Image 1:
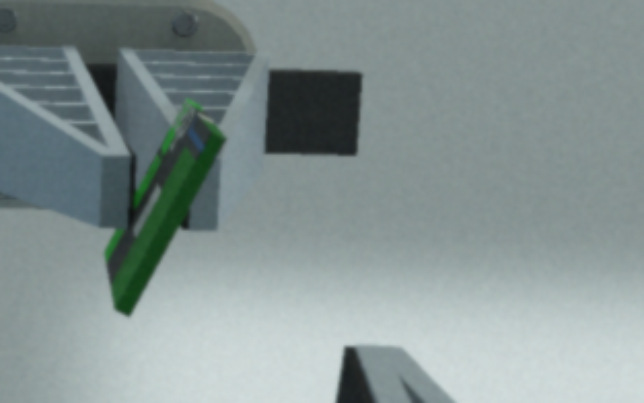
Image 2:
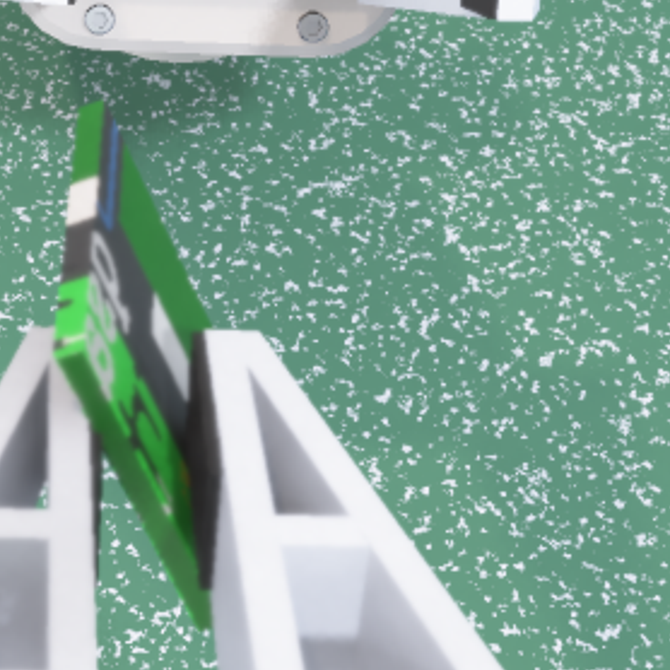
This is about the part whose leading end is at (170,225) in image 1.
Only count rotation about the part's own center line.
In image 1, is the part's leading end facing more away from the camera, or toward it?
toward

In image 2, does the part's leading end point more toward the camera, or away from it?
away

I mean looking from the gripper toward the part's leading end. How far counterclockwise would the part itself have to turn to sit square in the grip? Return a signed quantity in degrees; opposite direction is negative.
-25

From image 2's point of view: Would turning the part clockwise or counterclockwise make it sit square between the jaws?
clockwise

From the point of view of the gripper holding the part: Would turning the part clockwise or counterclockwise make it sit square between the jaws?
clockwise

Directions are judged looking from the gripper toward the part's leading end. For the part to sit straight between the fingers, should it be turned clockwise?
yes
